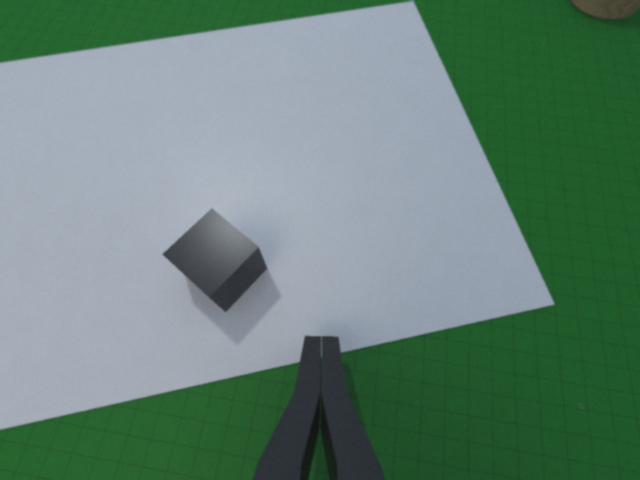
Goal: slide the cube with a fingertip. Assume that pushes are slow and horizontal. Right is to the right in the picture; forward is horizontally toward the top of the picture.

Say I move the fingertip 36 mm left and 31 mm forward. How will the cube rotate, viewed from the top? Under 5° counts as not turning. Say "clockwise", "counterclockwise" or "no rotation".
no rotation

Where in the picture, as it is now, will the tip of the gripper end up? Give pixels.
(238, 279)
